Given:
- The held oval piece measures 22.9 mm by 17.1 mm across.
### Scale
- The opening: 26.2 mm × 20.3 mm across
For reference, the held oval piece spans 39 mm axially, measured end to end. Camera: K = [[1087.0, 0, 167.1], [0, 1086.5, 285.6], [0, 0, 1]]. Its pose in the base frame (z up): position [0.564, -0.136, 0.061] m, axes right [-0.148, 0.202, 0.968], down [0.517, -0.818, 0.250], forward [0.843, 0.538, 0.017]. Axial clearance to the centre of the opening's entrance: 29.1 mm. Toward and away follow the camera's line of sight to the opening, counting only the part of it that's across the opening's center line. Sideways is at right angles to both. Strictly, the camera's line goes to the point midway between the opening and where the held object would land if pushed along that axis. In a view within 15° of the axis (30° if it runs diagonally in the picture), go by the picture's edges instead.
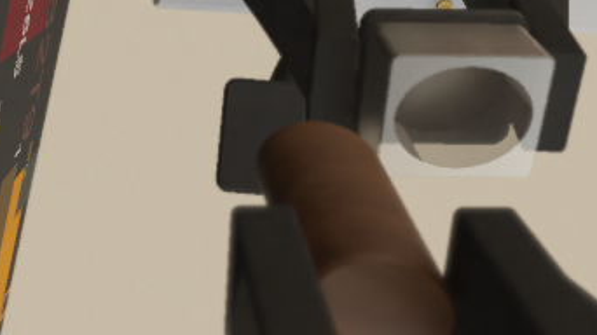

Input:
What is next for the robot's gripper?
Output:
Swing the held oval piece's tail end 5 degrees nearer to the camera, pivoting on its leading end. Turn it 30 degrees anticlockwise, as seen from its tail end. Move the held oval piece 25.5 mm to the right and 19.1 mm further from the camera. Then push it straight in.

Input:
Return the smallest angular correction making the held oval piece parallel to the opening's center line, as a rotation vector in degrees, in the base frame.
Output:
[4, -2, -3]

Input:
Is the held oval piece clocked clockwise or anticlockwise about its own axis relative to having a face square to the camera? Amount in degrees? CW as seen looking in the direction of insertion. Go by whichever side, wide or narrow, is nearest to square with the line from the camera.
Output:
anticlockwise, 33 degrees

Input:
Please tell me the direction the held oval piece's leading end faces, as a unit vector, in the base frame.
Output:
[0.41, 0.89, -0.22]

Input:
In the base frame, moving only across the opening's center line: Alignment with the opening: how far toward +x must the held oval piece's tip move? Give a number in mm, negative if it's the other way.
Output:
-1.3

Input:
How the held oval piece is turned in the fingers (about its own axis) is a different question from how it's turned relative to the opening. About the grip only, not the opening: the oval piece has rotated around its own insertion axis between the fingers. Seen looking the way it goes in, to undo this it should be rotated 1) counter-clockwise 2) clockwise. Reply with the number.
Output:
1

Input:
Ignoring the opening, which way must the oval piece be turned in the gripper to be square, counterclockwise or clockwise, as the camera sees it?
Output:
It must be turned counterclockwise in the gripper.

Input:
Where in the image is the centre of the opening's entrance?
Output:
(463, 118)

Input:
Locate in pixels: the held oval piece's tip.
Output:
(319, 171)

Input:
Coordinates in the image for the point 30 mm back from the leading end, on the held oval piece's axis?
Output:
(365, 276)

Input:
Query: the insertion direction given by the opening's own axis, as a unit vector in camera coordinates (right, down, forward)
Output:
[-0.03, -0.52, 0.85]

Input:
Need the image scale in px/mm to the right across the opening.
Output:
5.6

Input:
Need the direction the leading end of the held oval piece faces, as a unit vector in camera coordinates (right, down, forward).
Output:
[-0.10, -0.57, 0.82]

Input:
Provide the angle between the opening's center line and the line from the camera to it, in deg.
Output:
28 degrees

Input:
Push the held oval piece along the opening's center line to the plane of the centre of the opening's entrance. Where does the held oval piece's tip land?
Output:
(295, 103)
